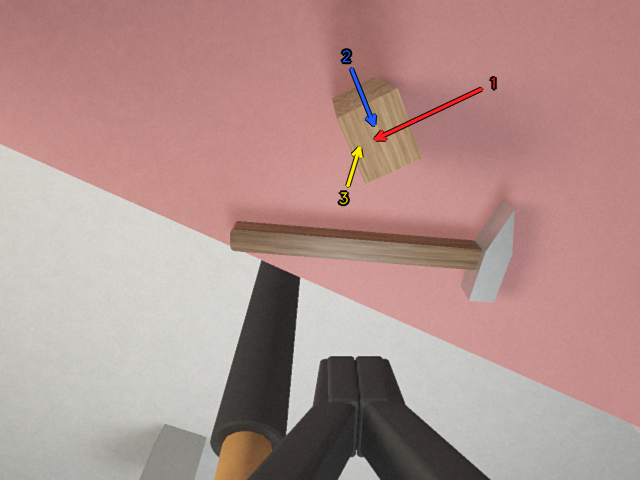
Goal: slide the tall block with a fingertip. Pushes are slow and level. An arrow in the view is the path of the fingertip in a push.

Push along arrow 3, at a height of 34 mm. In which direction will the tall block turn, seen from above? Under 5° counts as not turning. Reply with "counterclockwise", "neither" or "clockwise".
neither

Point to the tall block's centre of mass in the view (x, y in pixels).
(370, 123)
